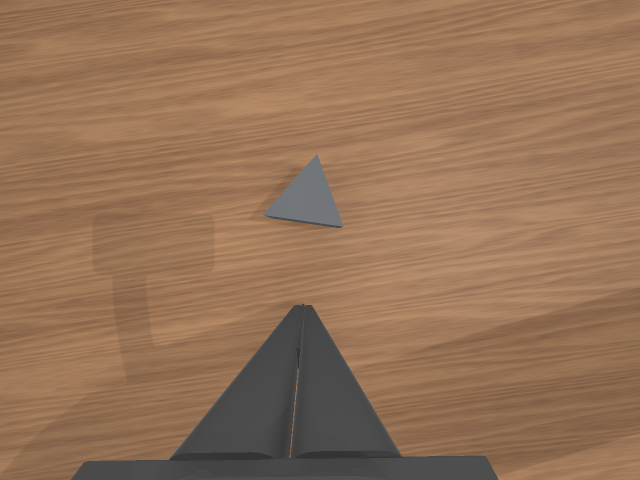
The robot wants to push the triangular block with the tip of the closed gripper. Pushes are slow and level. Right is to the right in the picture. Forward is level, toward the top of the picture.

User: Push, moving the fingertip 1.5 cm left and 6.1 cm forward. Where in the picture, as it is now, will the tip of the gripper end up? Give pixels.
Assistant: [275, 197]

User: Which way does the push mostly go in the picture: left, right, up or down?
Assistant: up

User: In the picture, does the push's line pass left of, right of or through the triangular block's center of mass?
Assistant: Left of it

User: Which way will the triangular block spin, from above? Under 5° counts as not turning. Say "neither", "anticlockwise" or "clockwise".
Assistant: clockwise
